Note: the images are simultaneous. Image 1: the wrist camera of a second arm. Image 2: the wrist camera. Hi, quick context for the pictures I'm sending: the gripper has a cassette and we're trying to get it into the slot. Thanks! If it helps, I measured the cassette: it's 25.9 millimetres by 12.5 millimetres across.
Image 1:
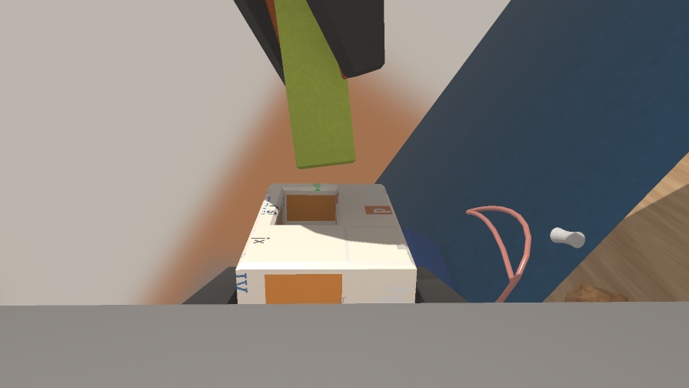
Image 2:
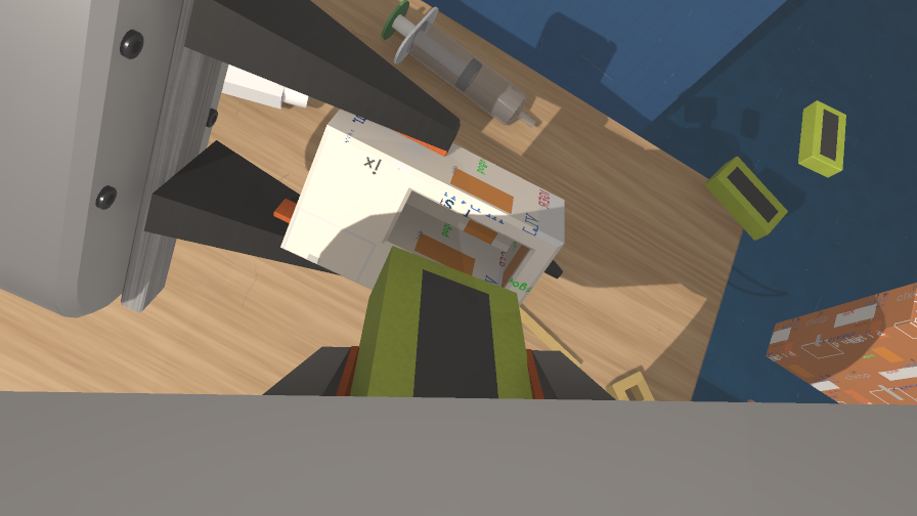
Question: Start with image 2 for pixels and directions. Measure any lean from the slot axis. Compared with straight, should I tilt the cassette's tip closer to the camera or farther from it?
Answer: Closer to the camera.
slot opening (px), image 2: (457, 246)
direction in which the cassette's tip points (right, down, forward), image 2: [-0.02, -0.50, 0.87]
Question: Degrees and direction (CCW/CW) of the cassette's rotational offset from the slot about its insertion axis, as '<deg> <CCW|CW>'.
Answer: 2 CCW
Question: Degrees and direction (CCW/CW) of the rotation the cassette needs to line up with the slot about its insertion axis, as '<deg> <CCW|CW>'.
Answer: 2 CW
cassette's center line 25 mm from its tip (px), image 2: (441, 377)
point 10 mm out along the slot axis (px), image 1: (307, 163)
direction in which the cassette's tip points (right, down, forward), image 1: [0.11, 0.97, 0.21]
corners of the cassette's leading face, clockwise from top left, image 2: (394, 248), (512, 292), (487, 335), (373, 294)
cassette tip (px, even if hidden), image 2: (442, 293)
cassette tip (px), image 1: (325, 159)
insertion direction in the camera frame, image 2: [0.13, -0.55, 0.82]
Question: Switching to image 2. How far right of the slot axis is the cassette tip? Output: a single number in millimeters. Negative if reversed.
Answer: -0.4
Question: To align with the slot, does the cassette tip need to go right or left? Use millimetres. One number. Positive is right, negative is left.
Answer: 0.4
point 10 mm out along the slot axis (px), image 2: (450, 274)
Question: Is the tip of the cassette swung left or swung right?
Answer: It's swung left.
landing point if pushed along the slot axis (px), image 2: (451, 262)
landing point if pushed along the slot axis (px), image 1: (325, 203)
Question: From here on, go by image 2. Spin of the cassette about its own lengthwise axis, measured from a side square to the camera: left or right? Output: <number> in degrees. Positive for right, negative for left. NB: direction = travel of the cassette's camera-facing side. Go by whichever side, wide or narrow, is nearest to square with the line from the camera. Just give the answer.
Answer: 22
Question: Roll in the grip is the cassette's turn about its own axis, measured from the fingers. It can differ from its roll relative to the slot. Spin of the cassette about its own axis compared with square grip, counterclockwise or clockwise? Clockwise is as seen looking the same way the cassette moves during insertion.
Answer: clockwise
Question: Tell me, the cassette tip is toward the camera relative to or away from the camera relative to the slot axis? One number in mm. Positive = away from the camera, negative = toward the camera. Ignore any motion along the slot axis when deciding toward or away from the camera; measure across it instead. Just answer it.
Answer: 4.2
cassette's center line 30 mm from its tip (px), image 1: (309, 25)
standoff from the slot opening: 10.9 mm
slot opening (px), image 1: (308, 203)
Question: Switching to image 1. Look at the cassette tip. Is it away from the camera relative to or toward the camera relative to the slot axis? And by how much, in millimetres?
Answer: away, 0.5 mm
